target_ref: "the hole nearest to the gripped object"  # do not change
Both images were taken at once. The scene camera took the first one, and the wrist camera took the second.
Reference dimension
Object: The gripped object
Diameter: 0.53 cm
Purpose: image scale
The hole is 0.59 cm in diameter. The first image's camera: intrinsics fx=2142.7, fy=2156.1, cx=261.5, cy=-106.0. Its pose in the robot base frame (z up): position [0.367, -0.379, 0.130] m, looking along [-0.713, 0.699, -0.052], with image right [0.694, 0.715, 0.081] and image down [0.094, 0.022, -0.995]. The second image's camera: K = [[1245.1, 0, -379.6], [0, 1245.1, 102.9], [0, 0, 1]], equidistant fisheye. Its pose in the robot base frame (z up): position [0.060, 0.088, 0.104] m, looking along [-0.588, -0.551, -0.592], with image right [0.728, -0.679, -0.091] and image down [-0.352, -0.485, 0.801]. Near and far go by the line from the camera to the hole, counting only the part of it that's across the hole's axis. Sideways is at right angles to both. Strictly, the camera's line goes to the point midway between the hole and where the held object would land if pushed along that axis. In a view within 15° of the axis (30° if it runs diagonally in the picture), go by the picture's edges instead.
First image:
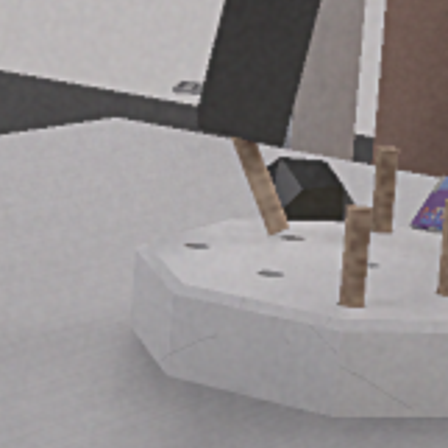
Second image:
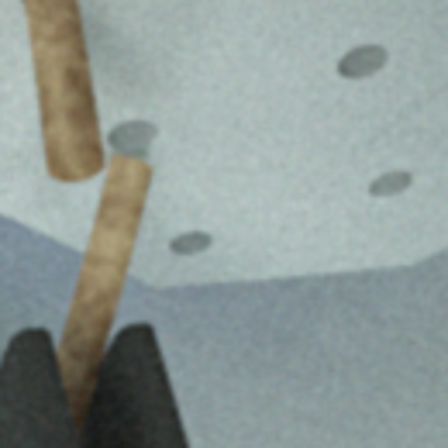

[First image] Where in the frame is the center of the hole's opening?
(292,238)

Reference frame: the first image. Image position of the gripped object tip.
(279,231)

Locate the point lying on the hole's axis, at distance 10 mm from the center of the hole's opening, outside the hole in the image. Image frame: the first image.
(296,195)

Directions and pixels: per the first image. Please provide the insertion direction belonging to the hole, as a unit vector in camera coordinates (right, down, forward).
[-0.08, 1.00, 0.05]

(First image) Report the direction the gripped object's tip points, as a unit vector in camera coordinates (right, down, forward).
[0.37, 0.91, -0.18]

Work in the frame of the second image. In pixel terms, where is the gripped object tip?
(132,163)

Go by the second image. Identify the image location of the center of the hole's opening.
(132,135)

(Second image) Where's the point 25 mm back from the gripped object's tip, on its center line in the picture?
(72,379)

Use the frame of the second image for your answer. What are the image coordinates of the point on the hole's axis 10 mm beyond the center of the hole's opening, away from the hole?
(145,212)

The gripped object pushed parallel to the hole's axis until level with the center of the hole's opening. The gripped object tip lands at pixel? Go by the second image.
(130,152)

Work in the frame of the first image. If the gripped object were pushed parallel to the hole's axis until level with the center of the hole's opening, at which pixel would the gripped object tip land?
(278,238)

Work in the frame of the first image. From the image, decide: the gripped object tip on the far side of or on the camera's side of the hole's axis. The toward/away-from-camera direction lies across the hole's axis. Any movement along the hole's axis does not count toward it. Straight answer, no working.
Camera's side

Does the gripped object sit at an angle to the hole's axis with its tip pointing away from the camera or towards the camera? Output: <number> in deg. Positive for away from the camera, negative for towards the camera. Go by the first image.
-14

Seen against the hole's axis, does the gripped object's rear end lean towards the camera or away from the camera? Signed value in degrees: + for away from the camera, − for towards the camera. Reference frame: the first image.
14

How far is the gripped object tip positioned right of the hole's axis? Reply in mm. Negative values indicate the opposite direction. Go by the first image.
-3

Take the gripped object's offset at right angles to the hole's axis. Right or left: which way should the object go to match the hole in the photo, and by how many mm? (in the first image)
Right, 3 mm

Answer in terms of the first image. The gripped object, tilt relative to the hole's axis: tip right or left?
Right

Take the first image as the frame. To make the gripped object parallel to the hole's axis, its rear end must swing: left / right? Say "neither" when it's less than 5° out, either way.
Right

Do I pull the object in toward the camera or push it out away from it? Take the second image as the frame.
Pull it in toward the camera, 3 mm.

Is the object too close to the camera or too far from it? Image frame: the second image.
Too far
